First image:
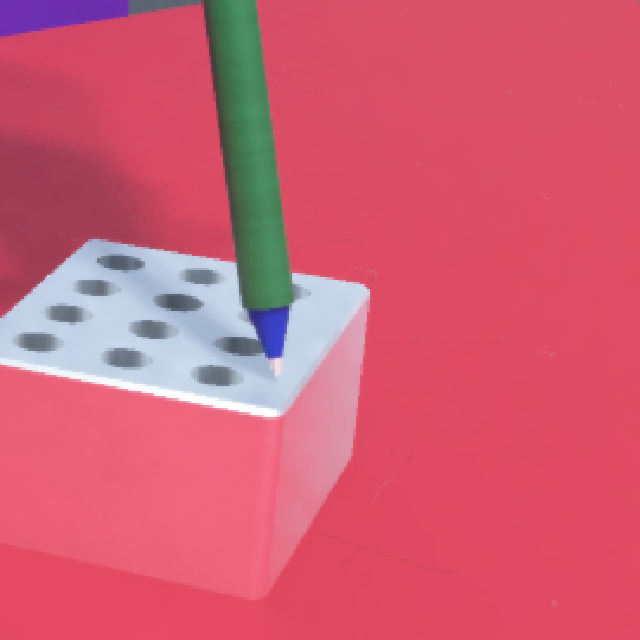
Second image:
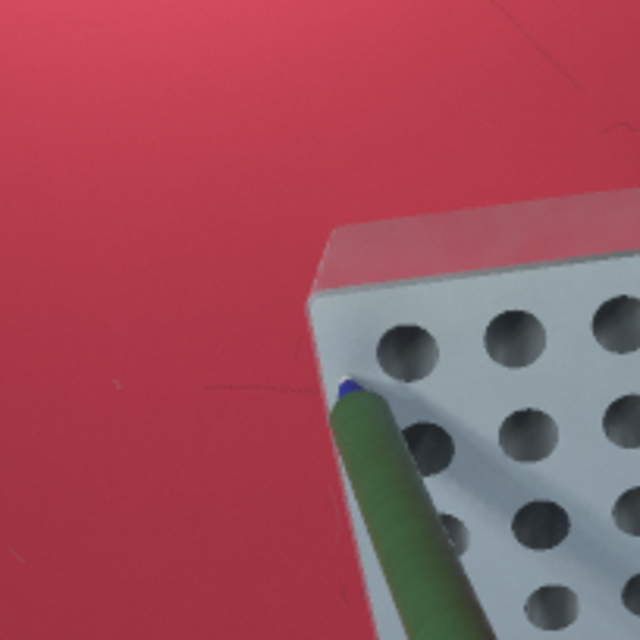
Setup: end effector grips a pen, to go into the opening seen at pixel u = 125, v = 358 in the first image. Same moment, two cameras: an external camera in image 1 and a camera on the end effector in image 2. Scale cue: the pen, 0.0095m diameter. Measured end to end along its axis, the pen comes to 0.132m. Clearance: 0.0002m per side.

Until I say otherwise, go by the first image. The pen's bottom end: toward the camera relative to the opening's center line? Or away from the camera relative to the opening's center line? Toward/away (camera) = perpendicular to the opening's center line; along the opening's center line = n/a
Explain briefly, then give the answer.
The first image: leading end at (277, 374), opening at (125, 358)
The second image: leading end at (344, 377), opening at (515, 339)
Let g be the gap along the axis, d the offset away from the first image's camera, and s the offset to the right in the first image
s ≈ 27.5 mm
In the first image it looks -0.5 mm out along the axis: 0.93 g + 0.36 d - 0.01 s = -0.5
In the second image it looks 2.8 mm out along the axis: 0.37 g + 0.9 d + 0.23 s = 2.8
Solving: g = 1.5 mm, d = -4.5 mm
Answer: toward
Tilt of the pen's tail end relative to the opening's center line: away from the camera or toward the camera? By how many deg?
away, 10 deg
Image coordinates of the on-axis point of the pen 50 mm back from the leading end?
(242, 103)
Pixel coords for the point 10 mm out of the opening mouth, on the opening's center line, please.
(129, 308)
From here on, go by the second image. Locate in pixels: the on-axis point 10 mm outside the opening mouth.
(518, 363)
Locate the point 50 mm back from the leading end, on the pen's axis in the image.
(419, 561)
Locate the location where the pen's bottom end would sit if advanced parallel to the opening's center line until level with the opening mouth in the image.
(345, 374)
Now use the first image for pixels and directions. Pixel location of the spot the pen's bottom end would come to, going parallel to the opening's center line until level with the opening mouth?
(276, 382)
